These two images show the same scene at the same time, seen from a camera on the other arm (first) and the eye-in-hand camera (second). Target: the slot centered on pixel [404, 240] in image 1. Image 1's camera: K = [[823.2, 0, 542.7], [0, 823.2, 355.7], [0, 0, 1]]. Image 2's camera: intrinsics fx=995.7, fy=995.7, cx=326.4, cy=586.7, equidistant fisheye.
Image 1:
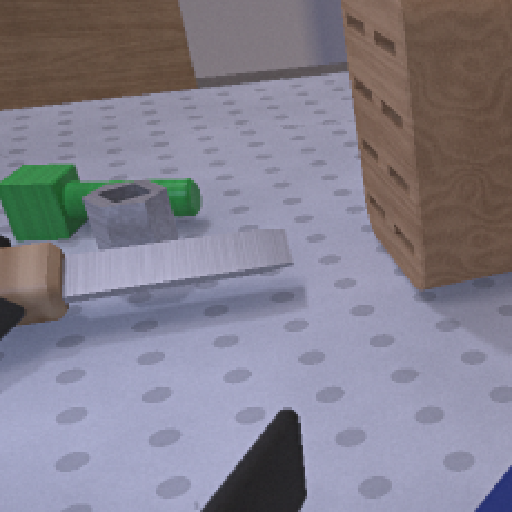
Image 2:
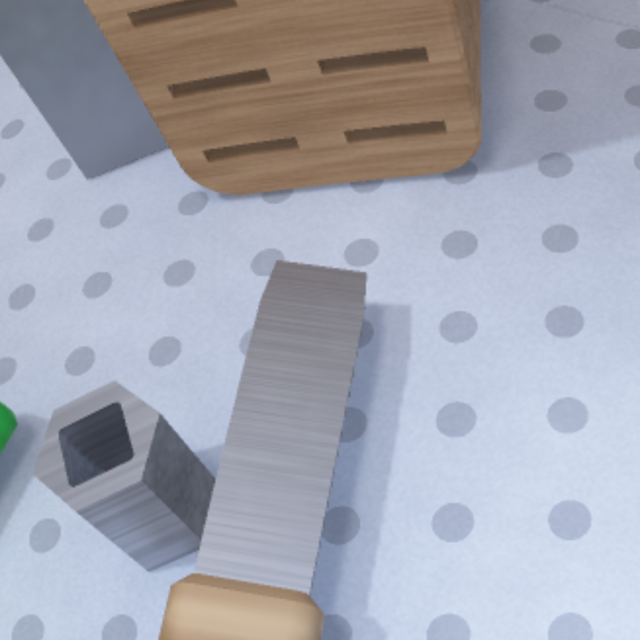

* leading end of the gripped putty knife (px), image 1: [289, 246]
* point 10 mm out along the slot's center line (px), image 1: [366, 247]
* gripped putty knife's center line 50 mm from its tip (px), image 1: [71, 278]
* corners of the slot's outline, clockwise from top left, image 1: [394, 222], [414, 246], [415, 258], [395, 234]
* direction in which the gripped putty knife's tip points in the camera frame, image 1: [0.94, -0.19, 0.30]
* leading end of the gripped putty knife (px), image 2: [321, 267]
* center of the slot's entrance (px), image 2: [395, 132]
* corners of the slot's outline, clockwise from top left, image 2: [343, 130], [444, 120], [447, 134], [348, 144]
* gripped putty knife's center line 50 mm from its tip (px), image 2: [252, 580]
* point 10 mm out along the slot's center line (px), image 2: [392, 176]
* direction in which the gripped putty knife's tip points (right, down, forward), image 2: [0.18, -0.94, 0.29]
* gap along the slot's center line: 27 mm
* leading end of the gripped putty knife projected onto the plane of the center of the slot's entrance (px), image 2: [336, 140]
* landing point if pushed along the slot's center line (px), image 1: [392, 227]
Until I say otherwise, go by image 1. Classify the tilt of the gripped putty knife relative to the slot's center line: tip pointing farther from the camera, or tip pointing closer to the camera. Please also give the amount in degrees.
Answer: closer, 5°
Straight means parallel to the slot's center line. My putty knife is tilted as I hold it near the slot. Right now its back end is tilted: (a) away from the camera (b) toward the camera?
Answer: a
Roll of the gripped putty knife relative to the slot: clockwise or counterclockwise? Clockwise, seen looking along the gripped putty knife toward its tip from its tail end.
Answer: clockwise
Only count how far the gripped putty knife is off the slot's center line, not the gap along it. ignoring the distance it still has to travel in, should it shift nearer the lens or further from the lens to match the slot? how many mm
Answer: nearer the lens, 9 mm
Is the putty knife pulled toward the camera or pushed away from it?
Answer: pushed
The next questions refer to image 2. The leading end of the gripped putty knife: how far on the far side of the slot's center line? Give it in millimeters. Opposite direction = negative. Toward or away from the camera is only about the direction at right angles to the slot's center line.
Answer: 3
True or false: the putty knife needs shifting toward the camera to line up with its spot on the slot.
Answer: True
